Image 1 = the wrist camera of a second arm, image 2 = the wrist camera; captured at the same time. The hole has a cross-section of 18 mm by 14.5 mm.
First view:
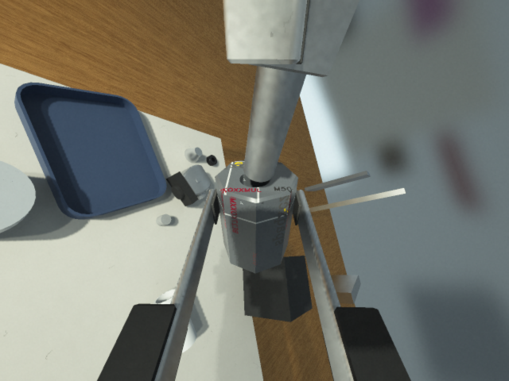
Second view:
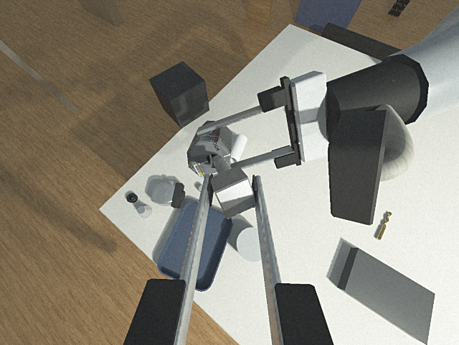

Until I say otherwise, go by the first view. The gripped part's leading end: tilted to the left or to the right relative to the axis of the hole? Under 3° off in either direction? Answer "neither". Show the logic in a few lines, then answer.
Leading end at [258, 170]
30 mm back along its center line: [270, 120]
If it were straight, that would be at [260, 110]
The difference has a component of 9.7 px to the right
At about 2.37 px/mm, that's 9.7 / 2.37 = 4.1 mm
Its back end leans asin(4.1 / 30) = 8° that way, so its leading end points to the left
Answer: Left

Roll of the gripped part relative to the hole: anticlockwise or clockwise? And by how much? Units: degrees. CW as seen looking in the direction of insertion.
Clockwise, 1°

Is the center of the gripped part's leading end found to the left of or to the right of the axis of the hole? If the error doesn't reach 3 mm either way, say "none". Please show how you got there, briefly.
Leading end at [258, 170], hole at [254, 179]
Gap along the axis ≈ 10.3 mm
Pushed straight in, it lands at [258, 186]
Its miss has a component of 3.9 px to the right
Scale that way ≈ 1.73 px/mm
Offset = 3.9 / 1.73 = 2.3 mm
Answer: none

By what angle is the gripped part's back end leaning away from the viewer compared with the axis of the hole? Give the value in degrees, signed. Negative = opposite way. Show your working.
If it were straight, the gripped part would be seen about 61° from end-on
It's seen about 43° from end-on
Its back end leans 61 - 43 = 18° toward the viewer, so its leading end points away from the viewer
Answer: -18

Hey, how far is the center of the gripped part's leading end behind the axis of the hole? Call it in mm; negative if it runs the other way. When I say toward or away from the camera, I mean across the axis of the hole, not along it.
-7.6

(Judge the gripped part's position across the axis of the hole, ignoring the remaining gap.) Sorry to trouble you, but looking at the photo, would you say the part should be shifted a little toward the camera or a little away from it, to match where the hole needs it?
away
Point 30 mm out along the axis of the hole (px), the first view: [254, 128]
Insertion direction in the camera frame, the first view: [0.00, 0.82, 0.57]
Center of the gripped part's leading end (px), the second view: [218, 162]
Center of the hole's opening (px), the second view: [213, 161]
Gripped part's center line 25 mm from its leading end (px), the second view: [222, 171]
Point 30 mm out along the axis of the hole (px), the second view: [209, 178]
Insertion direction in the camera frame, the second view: [0.03, -0.58, 0.81]
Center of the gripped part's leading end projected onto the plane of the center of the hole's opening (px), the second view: [218, 157]
